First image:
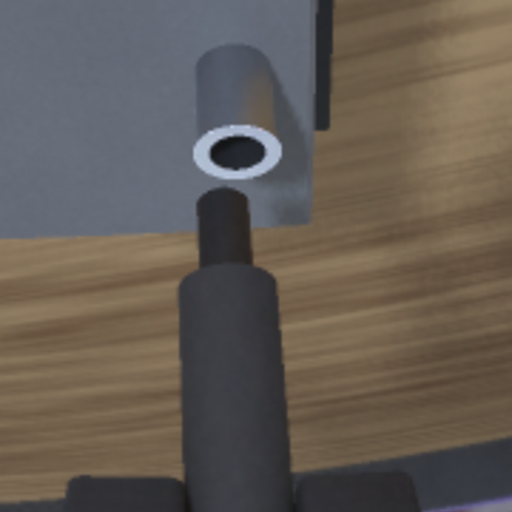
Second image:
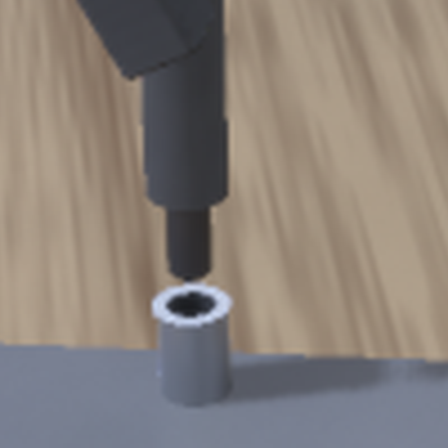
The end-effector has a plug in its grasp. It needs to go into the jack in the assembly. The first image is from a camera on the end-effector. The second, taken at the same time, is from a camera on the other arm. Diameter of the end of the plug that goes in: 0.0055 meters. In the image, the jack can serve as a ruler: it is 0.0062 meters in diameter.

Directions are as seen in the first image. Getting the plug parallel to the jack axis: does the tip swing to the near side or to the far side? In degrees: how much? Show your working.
Tip at (222, 197)
30 mm back along its center line: (237, 466)
If it were straight, that would be at (231, 464)
The difference has a component of 2.5 px to the far side
At about 3.83 px/mm, that's 2.5 / 3.83 = 0.7 mm
Its tail end leans asin(0.7 / 30) = 1° that way, so its tip points to the near side
Answer: 1 degree to the far side

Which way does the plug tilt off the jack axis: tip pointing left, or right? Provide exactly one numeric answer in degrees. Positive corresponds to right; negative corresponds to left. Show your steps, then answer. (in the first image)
Tip at (222, 197)
30 mm back along its center line: (237, 466)
If it were straight, that would be at (231, 464)
The difference has a component of 5.3 px right
At about 11.06 px/mm, that's 5.3 / 11.06 = 0.5 mm
Its tail end leans asin(0.5 / 30) = 1° that way, so its tip points left
Answer: -1

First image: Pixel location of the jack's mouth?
(237, 152)

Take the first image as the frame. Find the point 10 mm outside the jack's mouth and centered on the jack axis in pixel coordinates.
(241, 230)

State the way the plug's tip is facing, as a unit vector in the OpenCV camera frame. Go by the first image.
[-0.02, -0.73, 0.68]

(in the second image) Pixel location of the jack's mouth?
(191, 304)

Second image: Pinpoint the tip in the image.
(190, 273)

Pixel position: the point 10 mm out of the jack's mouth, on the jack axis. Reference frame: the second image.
(186, 232)

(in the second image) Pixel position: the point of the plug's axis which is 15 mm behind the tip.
(186, 160)

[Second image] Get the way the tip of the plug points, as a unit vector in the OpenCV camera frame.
[-0.02, 0.81, 0.59]

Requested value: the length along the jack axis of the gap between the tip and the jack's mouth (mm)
5.4

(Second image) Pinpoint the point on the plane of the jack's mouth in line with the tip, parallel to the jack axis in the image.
(192, 312)

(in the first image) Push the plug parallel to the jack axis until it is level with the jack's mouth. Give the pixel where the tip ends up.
(220, 156)
